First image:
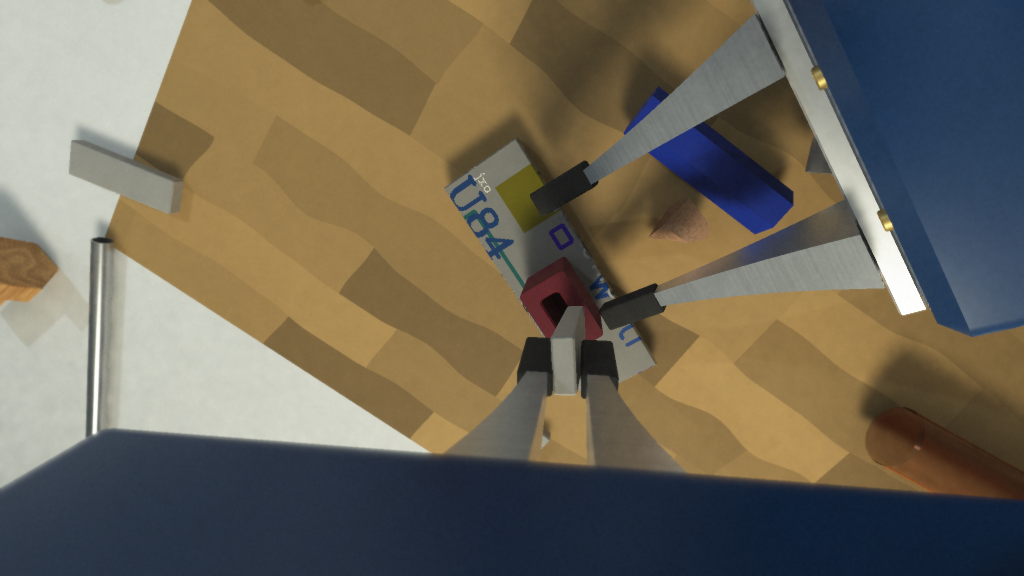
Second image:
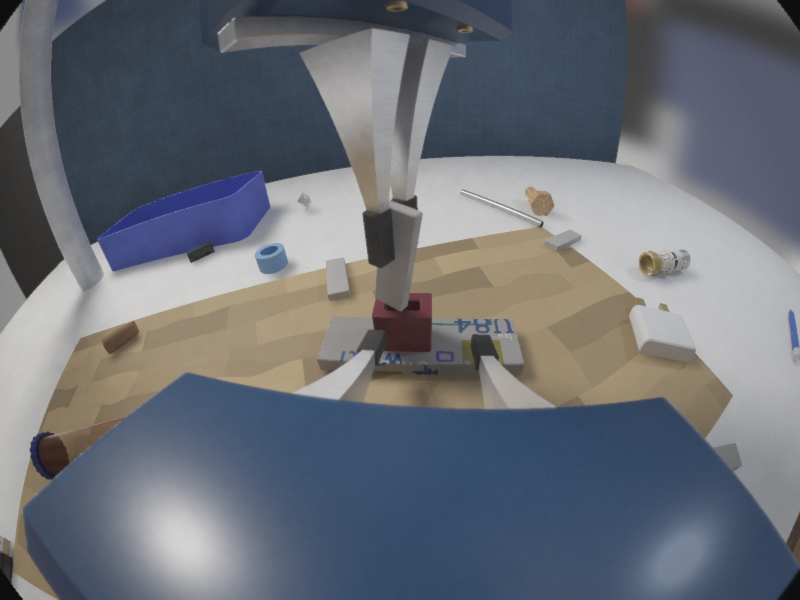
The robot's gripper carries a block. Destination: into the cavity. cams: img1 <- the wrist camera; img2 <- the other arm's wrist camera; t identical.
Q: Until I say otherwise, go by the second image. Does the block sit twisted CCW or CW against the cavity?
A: It sits twisted 29° CW.
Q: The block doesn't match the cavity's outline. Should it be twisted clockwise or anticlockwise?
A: anticlockwise
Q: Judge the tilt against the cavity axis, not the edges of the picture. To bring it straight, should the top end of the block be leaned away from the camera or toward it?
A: Lean it 3 degrees away from the camera.
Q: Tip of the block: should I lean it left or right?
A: Right.
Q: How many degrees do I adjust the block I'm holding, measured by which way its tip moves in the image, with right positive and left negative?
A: 9°
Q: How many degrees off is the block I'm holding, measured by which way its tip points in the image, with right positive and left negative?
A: -9°
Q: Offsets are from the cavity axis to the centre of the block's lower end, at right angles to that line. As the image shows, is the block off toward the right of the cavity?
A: No
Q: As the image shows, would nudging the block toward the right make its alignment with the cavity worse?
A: No
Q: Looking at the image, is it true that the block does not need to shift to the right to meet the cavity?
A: No
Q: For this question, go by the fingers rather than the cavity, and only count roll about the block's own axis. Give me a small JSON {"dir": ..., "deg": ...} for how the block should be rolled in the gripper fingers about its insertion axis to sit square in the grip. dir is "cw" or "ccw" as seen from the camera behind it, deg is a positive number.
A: {"dir": "cw", "deg": 5}
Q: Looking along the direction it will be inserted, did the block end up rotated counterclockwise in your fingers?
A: Yes
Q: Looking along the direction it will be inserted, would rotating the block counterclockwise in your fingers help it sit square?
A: No
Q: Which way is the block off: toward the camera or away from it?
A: Toward the camera, 2 mm.
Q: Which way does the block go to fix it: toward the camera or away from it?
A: Away from the camera, 2 mm.
